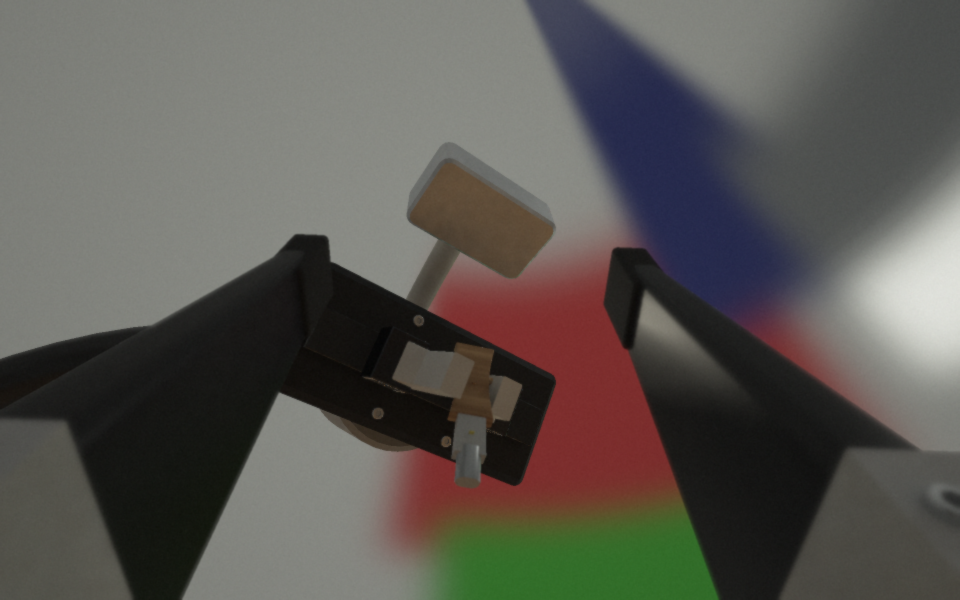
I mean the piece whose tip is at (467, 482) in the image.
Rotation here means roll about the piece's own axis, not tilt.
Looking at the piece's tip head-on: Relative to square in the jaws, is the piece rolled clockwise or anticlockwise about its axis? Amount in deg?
21 deg anticlockwise

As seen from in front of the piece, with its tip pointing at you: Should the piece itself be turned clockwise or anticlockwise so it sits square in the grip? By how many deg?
21 deg clockwise

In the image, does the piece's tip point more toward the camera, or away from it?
toward
